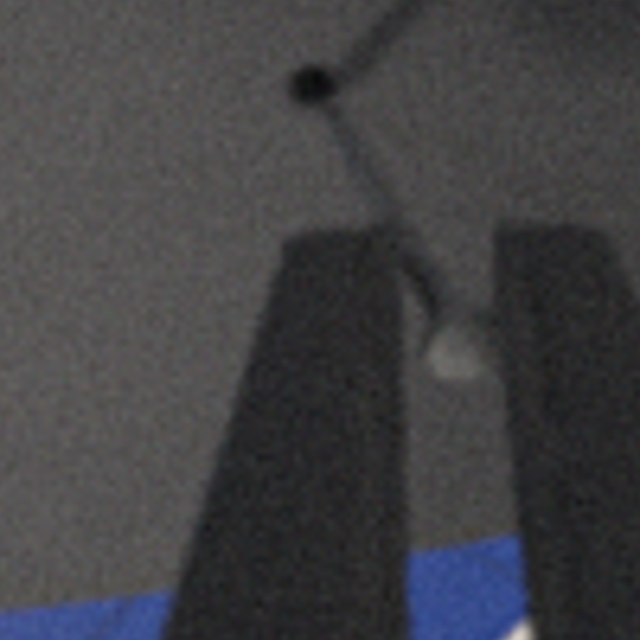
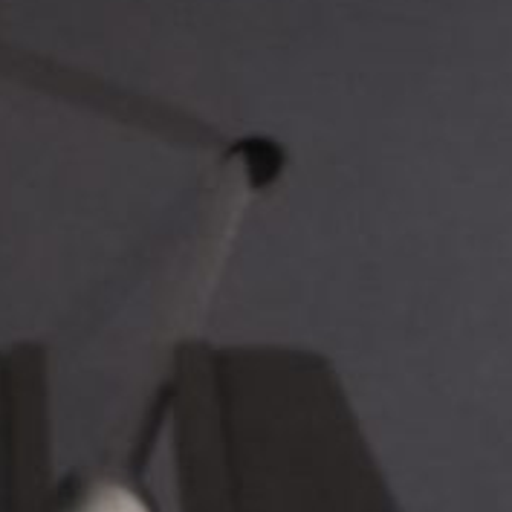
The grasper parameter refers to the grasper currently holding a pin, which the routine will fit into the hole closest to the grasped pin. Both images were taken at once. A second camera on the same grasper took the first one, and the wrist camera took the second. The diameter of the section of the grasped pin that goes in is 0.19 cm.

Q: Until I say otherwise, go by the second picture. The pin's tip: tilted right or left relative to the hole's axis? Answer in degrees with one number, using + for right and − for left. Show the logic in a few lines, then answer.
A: Tip at (241, 152)
20 mm back along its center line: (147, 398)
If it were straight, that would be at (288, 393)
The difference has a component of 139.8 px left
At about 24.41 px/mm, that's 139.8 / 24.41 = 5.7 mm
Its tail end leans asin(5.7 / 20) = 17° that way, so its tip points right
Final answer: 17
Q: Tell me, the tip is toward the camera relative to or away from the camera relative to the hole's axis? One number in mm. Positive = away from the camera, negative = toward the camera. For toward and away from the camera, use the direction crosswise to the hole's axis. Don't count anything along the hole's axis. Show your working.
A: The second picture: tip at (241, 152), hole at (255, 168)
The first picture: tip at (324, 103), hole at (313, 89)
Let g be the gap along the axis, d the offset away from the second picture's camera, and s the offset to the right in the second picture
s ≈ -0.5 mm
In the second picture it looks -0.9 mm out along the axis: 0.5 g + 0.86 d = -0.9
In the first picture it looks 0.9 mm out along the axis: 0.51 g - 0.83 d + 0.23 s = 0.9
Solving: g = 0.1 mm, d = -1.1 mm
Final answer: -1.1
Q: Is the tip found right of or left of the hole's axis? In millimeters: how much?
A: left, 0.5 mm
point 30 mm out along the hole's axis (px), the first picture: (298, 387)
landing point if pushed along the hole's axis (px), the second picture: (241, 151)
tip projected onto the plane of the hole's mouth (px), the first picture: (324, 101)
